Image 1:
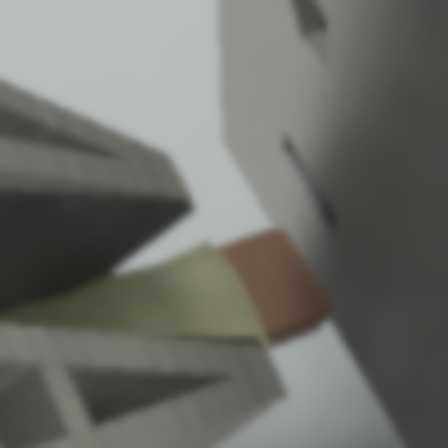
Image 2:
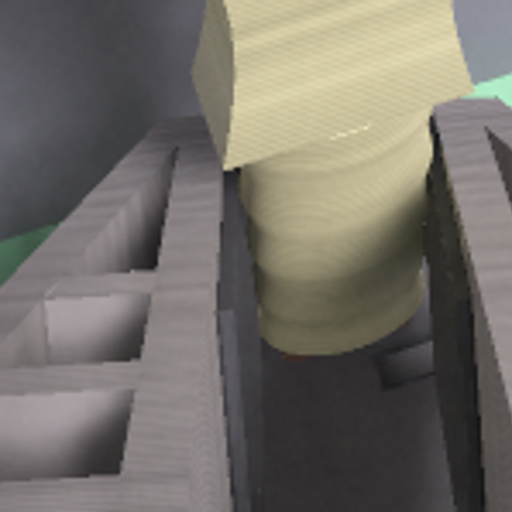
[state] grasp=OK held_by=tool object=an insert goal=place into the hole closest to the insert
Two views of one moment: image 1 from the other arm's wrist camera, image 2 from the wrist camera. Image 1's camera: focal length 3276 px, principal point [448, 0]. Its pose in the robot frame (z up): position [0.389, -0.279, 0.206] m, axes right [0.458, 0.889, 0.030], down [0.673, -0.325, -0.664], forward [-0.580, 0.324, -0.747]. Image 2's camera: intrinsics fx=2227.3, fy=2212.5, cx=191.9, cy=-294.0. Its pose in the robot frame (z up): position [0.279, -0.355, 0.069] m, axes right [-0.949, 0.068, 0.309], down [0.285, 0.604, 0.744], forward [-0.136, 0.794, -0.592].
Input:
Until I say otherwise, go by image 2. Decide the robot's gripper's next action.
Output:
Tilt the insert's back end 4 degrees away from the viewer, pivoting on its leading end. Shift the insert 0.62 cm to the right. Then slide it straight in.

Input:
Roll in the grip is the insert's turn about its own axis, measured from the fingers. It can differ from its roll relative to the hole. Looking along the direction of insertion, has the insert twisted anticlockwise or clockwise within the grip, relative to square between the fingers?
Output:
anticlockwise

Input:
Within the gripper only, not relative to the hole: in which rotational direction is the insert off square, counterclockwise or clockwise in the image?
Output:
Counterclockwise
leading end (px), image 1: [307, 274]
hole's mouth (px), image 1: [308, 183]
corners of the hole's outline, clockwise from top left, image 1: [283, 131], [334, 215], [334, 236], [283, 153]
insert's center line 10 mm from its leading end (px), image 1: [180, 320]
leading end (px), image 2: [342, 331]
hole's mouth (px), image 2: [440, 348]
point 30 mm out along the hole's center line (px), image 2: [451, 140]
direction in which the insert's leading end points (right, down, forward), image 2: [0.07, 0.55, 0.83]
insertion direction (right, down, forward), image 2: [0.07, 0.60, 0.79]
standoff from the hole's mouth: 0.29 cm
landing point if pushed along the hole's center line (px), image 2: [343, 348]
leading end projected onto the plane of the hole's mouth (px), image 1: [344, 259]

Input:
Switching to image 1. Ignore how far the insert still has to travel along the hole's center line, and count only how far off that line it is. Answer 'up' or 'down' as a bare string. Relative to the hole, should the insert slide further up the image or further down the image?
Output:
up

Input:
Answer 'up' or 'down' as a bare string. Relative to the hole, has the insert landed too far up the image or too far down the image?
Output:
down

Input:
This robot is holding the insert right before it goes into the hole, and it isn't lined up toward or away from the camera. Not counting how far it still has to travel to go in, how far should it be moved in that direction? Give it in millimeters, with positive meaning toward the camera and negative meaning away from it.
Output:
-1.6 mm
